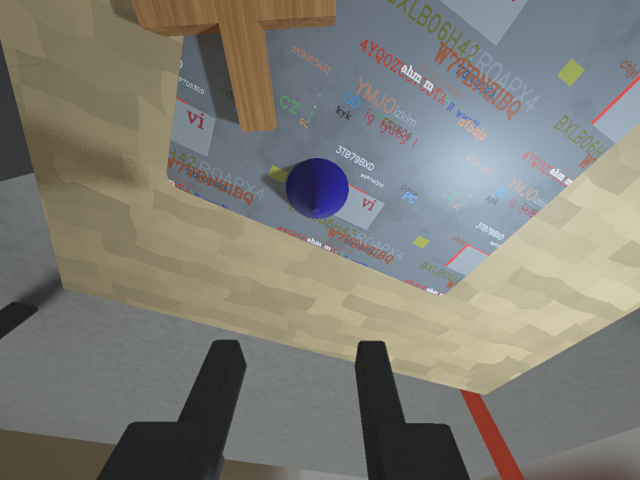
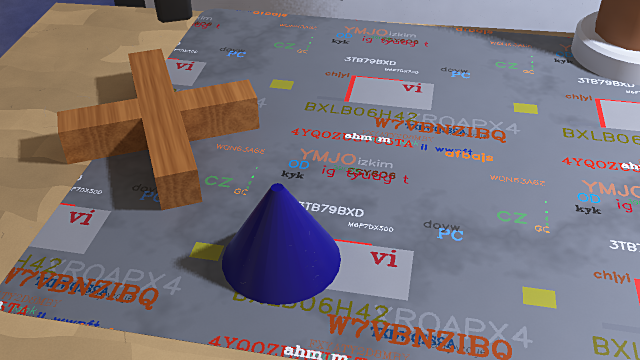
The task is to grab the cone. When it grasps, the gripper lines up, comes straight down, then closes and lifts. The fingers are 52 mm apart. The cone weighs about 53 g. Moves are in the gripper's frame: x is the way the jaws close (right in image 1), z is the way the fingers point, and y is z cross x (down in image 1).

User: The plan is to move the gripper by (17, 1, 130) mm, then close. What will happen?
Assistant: A finger catches its edge, and pushes it aside.

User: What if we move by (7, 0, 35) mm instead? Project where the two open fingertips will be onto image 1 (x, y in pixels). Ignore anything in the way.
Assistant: (273, 296) and (360, 296)

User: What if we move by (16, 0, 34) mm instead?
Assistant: (288, 298) and (376, 298)

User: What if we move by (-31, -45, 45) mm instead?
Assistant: (194, 222) and (292, 222)

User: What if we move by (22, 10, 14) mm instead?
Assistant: (294, 338) and (390, 338)

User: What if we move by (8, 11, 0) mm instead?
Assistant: (263, 365) and (369, 365)

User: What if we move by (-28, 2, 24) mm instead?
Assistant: (208, 312) and (300, 313)

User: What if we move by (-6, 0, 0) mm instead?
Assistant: (231, 352) and (343, 352)
